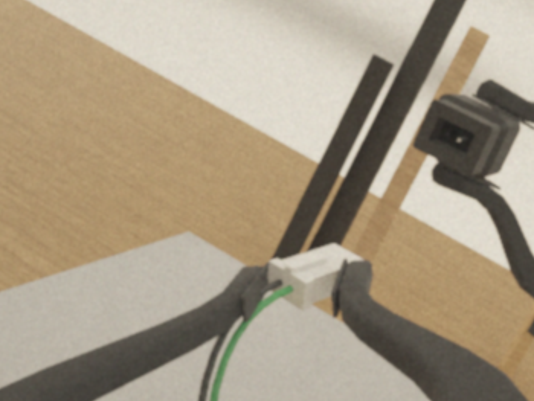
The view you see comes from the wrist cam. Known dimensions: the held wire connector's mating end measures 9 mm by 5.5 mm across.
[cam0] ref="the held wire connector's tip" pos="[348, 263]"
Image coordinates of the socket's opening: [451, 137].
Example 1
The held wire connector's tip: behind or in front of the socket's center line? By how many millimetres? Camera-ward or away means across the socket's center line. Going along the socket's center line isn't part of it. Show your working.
Tip at [348, 263], socket at [451, 137]
Gap along the axis ≈ 25.7 mm
Pushed straight in, it lands at [393, 243]
Its miss has a component of 85.4 px away from the viewer
Scale that way ≈ 4.02 px/mm
Offset = 85.4 / 4.02 = 21.2 mm
Final answer: 21.2 mm behind

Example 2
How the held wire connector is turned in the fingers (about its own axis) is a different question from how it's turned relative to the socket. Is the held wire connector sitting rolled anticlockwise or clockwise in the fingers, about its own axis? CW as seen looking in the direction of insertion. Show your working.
Across its tip, its midline runs from [347, 275] to [350, 251]
Square in the fingers, that would run from [349, 276] to [347, 250]
So it's rolled about 16° clockwise
Final answer: clockwise

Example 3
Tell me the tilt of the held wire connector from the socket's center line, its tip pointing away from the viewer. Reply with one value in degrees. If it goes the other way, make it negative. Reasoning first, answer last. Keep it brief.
Tip at [348, 263]
10 mm back along its center line: [314, 275]
If it were straight, that would be at [327, 272]
The difference has a component of 15.4 px away from the viewer
At about 4.46 px/mm, that's 15.4 / 4.46 = 3.5 mm
Its rear end leans asin(3.5 / 10) = 20° that way, so its tip points toward the viewer
Final answer: -20

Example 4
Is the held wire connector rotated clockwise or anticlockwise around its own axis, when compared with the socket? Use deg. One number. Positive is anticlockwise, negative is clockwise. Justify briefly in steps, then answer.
Across its tip, its midline runs from [347, 275] to [350, 251]
Matched to the socket, that would run from [345, 273] to [352, 252]
So it's rolled about 10° anticlockwise
Final answer: +10

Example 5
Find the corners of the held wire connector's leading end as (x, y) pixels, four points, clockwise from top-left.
[335, 243], [366, 260], [362, 283], [332, 266]

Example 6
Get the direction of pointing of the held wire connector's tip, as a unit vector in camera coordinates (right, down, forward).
[0.65, -0.17, 0.74]
